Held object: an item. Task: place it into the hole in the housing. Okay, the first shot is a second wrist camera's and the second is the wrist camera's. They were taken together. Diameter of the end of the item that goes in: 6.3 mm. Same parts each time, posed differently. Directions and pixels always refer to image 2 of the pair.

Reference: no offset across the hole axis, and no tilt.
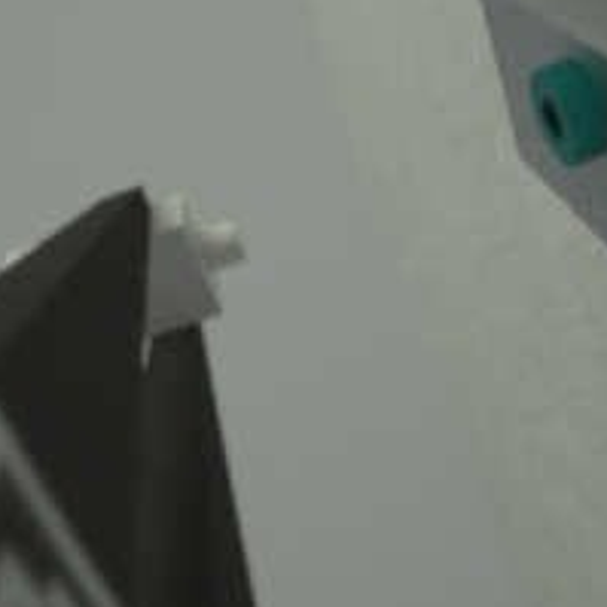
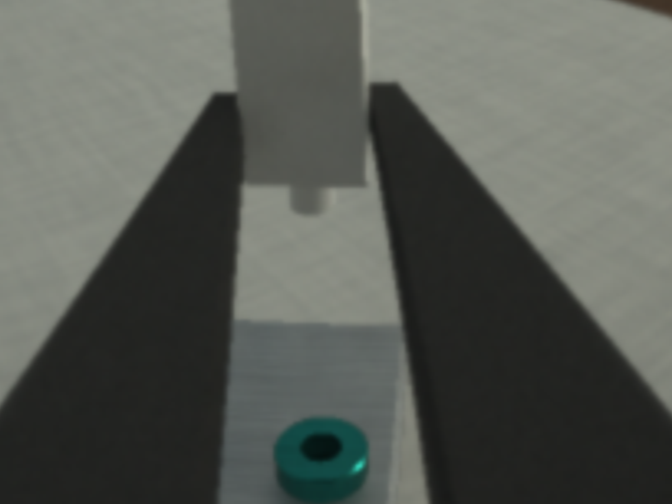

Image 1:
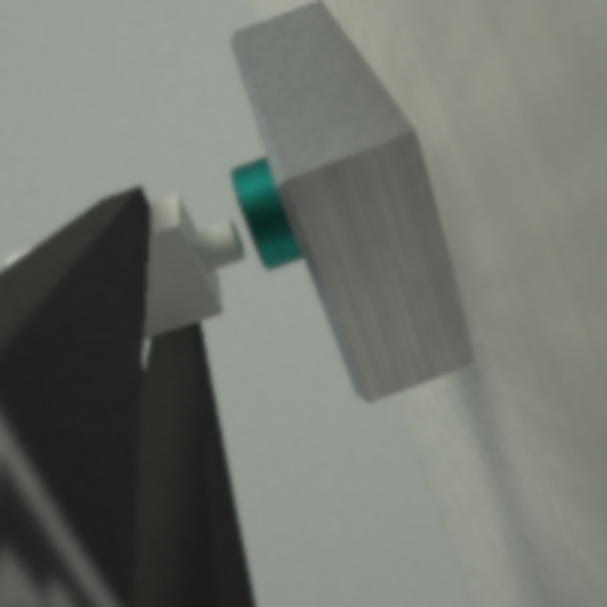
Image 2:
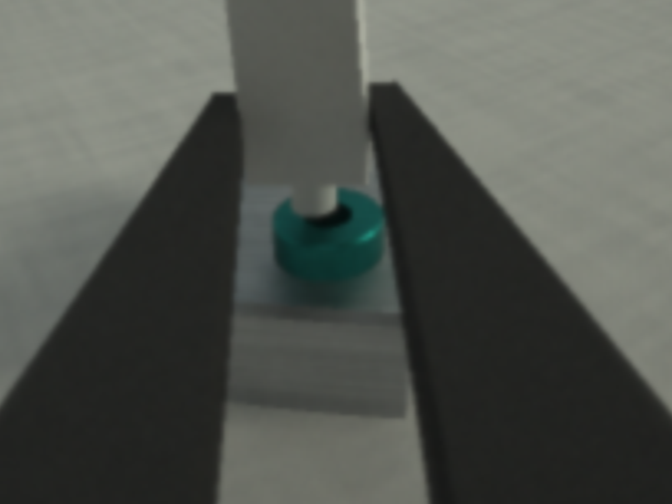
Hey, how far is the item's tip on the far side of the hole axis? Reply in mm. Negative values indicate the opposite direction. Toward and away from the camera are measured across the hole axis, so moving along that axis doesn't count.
-1
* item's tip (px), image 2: (314, 204)
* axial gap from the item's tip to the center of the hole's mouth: 2 mm

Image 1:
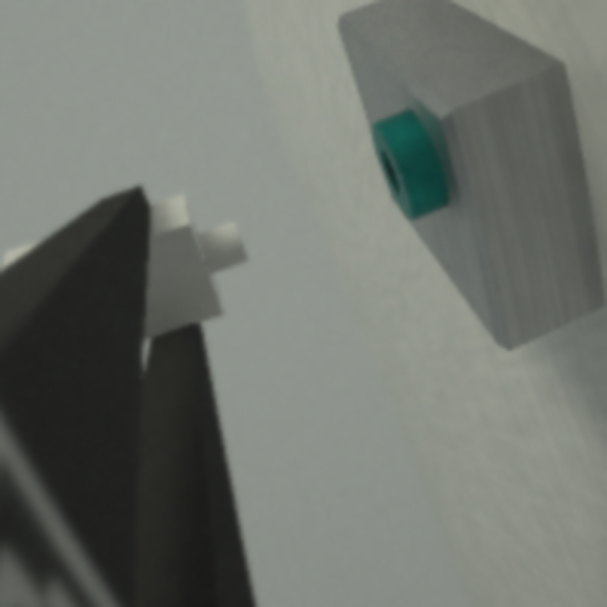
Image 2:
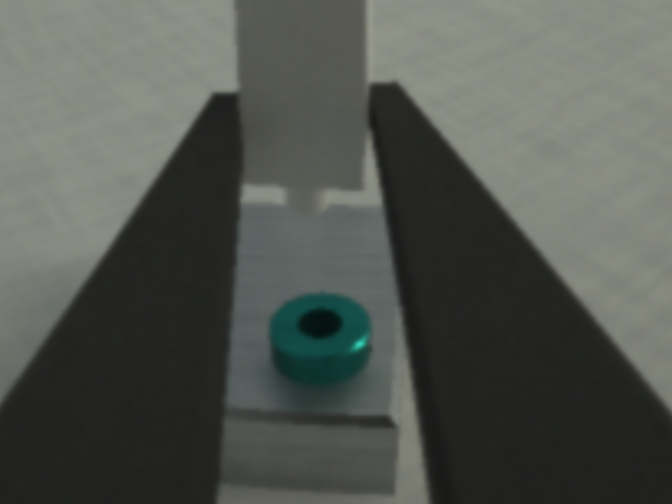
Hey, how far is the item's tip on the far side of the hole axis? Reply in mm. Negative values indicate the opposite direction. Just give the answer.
-1
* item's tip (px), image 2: (307, 203)
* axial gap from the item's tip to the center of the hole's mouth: 25 mm
